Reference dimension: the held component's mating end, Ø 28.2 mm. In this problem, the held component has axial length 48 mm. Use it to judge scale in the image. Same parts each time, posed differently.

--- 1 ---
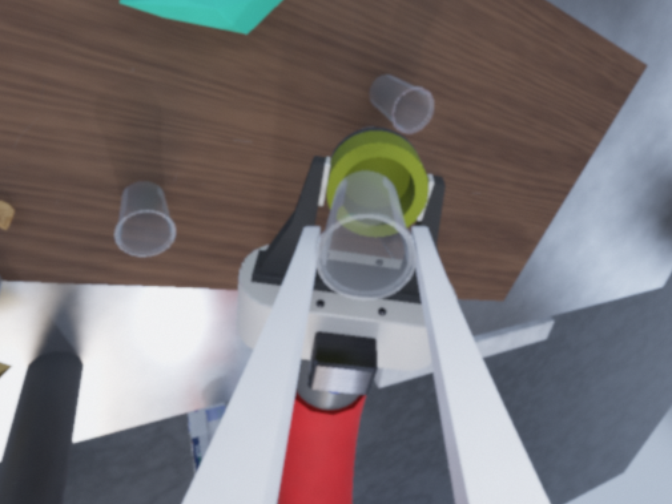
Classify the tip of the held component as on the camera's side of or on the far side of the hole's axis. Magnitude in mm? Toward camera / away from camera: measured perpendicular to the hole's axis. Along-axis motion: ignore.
camera's side, 2.7 mm
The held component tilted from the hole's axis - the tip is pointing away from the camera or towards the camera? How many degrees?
0°
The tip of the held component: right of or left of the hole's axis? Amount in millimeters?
left, 5.9 mm
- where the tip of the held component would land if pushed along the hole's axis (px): [364, 189]

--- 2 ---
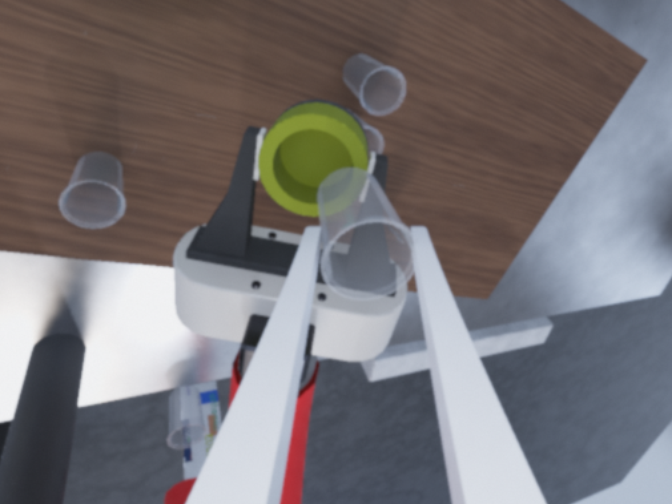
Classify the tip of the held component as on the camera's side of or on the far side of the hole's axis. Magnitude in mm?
far side, 8.2 mm
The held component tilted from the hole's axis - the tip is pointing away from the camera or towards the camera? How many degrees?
towards, 2°
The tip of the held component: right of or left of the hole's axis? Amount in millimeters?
right, 17.8 mm
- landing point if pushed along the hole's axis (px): [349, 191]

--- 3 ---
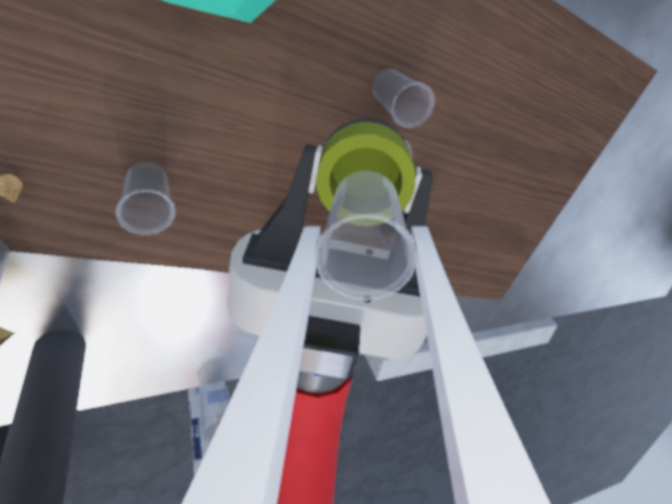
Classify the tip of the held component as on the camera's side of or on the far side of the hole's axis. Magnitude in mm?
0.0 mm
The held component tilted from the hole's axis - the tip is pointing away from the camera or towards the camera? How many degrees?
0°
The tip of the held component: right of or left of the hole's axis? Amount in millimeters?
0.0 mm
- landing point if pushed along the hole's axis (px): [365, 182]

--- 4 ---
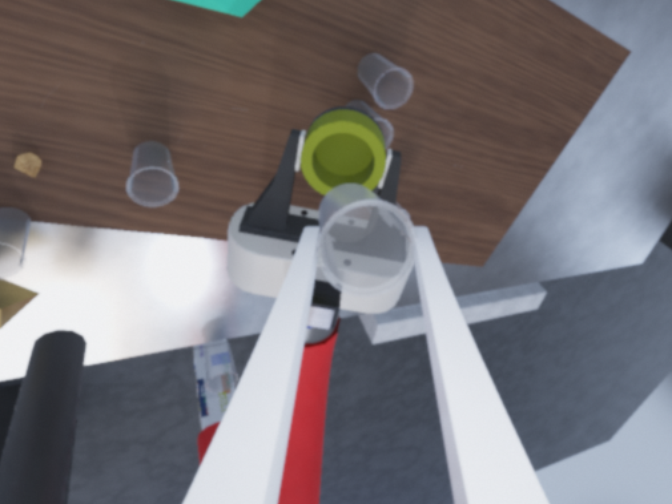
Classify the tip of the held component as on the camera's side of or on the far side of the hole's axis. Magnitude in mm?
camera's side, 2.0 mm
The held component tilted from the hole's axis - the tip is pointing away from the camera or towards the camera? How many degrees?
away, 17°
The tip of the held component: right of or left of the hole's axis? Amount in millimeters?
right, 5.4 mm
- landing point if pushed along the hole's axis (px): [353, 160]

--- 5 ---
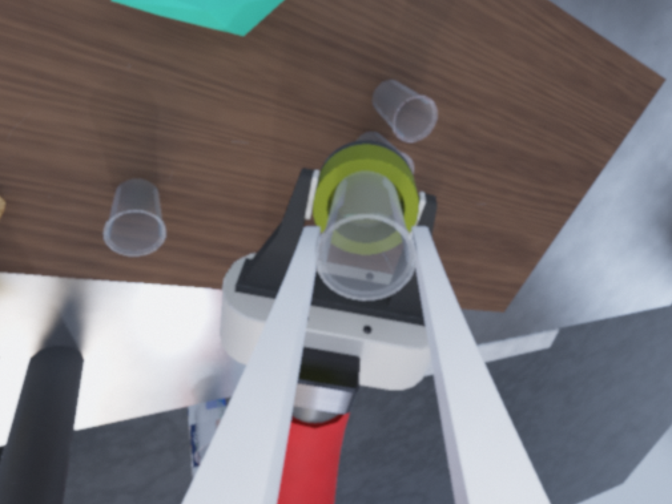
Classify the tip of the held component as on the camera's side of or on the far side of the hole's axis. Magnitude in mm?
camera's side, 5.6 mm
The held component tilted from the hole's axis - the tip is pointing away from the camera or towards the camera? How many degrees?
0°
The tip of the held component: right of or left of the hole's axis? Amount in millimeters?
0.0 mm
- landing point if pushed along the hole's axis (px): [365, 198]

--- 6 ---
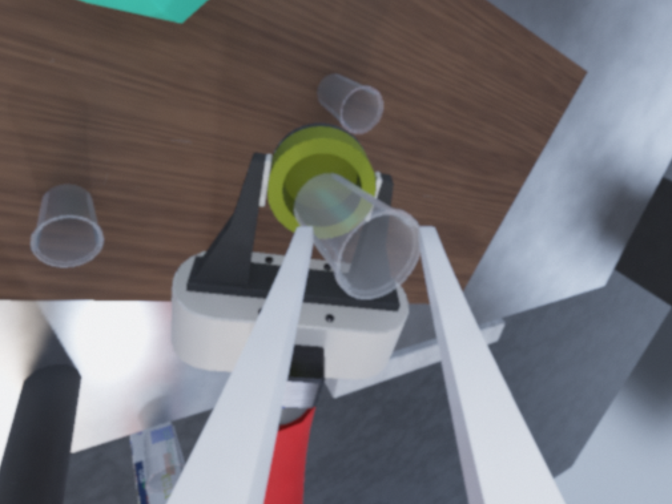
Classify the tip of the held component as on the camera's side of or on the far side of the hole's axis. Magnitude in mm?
far side, 3.5 mm
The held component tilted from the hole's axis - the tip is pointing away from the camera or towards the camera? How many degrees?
towards, 4°
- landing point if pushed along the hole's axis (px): [323, 198]

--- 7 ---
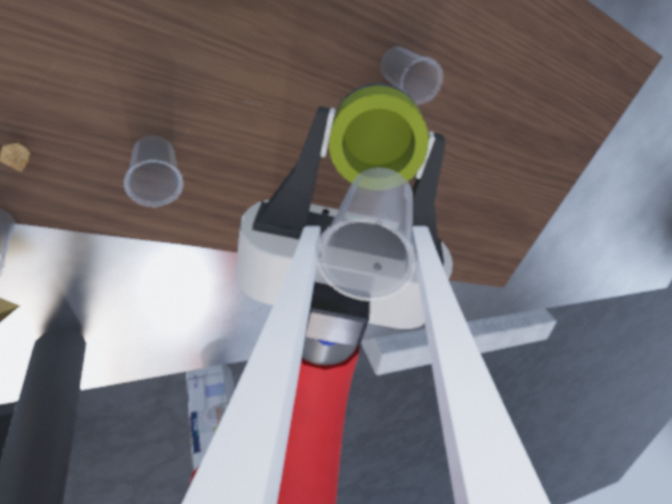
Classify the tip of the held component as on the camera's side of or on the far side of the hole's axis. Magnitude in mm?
far side, 14.8 mm
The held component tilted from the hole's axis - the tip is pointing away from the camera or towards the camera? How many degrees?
towards, 3°
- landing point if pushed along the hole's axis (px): [379, 173]

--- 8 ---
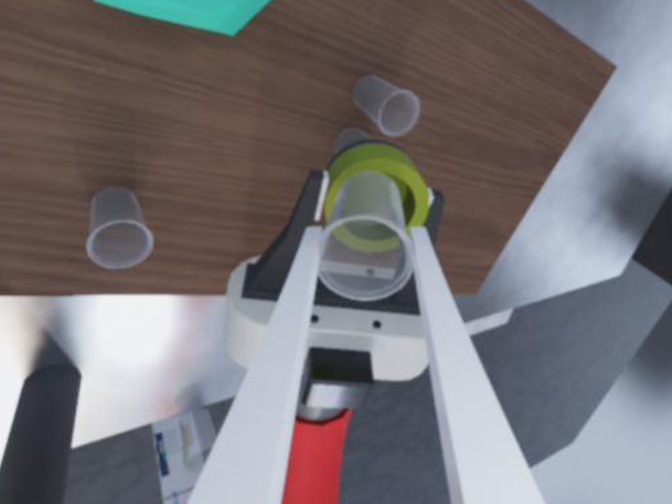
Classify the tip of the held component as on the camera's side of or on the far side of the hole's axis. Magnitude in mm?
camera's side, 7.7 mm
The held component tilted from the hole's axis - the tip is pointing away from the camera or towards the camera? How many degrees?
away, 3°
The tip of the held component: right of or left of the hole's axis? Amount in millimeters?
left, 2.7 mm
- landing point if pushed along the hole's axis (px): [367, 195]
